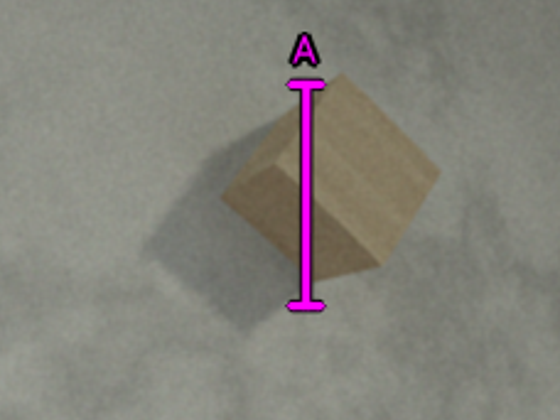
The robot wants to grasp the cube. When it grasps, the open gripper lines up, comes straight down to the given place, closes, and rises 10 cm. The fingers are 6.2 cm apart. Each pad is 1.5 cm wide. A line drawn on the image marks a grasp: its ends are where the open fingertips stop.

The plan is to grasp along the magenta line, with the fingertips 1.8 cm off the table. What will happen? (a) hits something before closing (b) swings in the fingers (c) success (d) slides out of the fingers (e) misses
c
